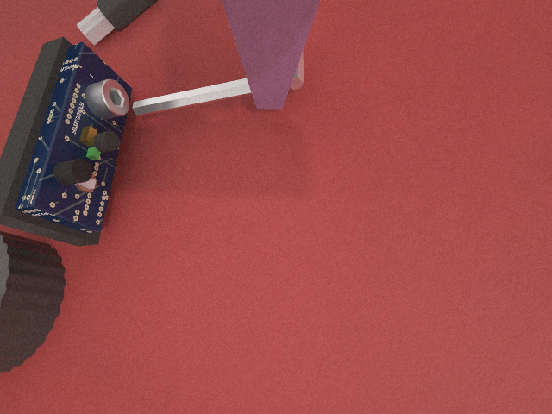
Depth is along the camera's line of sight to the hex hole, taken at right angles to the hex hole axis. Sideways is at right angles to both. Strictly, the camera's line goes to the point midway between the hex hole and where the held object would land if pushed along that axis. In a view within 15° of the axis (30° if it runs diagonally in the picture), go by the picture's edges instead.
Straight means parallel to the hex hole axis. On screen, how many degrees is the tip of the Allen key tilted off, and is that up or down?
2°, up
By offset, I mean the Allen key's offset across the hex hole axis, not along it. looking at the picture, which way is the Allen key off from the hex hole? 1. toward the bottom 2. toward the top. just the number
1
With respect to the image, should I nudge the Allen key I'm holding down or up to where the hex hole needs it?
up
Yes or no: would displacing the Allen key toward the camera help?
Yes
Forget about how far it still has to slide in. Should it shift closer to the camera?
Yes
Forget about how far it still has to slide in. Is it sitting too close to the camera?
No
